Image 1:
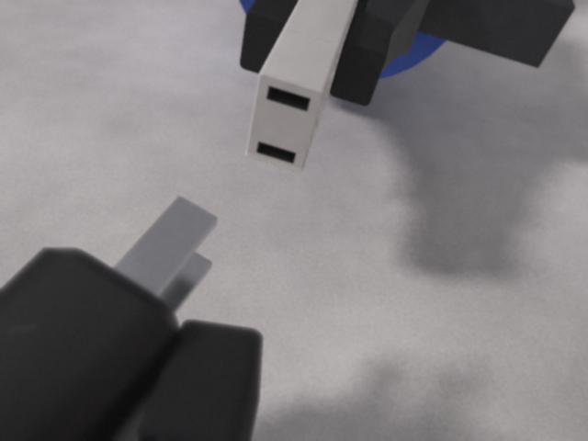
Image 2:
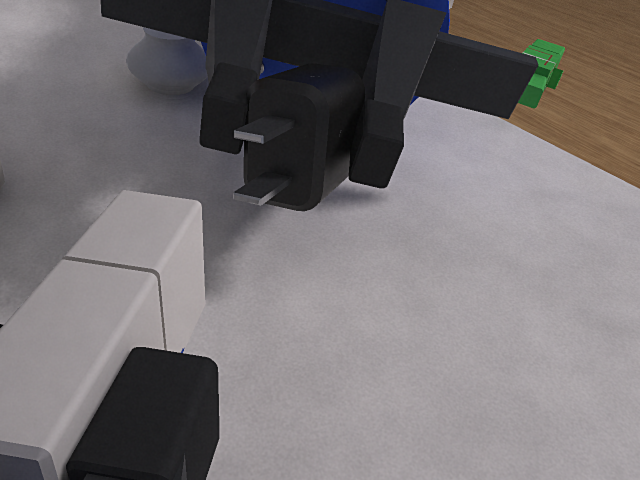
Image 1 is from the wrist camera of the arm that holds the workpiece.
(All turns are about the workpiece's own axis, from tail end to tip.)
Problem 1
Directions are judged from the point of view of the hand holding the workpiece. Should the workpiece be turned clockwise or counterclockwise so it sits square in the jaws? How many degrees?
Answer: 10° counterclockwise
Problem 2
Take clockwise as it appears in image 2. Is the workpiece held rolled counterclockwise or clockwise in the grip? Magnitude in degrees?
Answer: 10° counterclockwise
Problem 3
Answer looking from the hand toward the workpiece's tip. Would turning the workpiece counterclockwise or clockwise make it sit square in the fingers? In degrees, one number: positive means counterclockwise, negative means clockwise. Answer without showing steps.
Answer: 10
